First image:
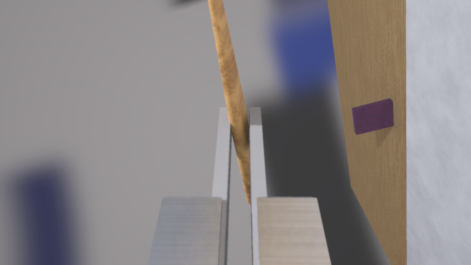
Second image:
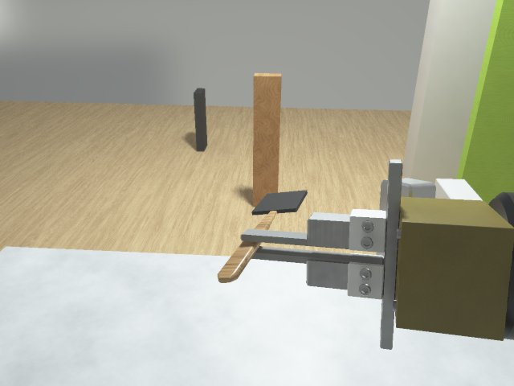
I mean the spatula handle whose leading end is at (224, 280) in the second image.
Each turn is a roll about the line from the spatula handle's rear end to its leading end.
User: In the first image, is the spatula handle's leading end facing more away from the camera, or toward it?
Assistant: away
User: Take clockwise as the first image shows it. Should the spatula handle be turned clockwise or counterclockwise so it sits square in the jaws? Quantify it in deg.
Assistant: 8° counterclockwise
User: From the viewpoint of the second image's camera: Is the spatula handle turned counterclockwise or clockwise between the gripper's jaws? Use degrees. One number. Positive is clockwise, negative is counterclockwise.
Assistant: -8
